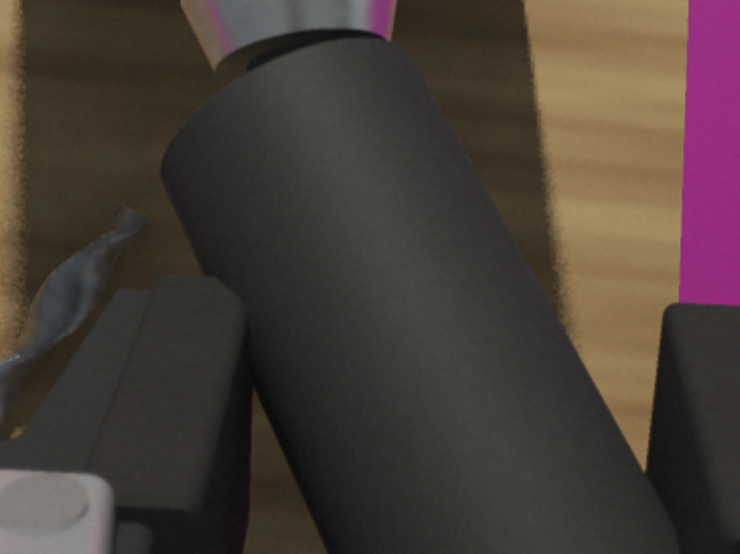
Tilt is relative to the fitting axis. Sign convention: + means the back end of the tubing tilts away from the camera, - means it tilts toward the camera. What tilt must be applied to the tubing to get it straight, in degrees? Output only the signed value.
+10
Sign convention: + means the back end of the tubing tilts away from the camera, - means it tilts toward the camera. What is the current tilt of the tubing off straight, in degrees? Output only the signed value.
-10
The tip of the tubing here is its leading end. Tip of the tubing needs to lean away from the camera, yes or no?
No
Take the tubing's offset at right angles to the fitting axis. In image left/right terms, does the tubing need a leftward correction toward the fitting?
No
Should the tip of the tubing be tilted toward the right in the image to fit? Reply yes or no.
yes
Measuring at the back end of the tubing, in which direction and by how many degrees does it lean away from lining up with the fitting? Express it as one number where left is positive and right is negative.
-16°
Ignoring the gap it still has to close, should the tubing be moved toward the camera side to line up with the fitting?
Yes
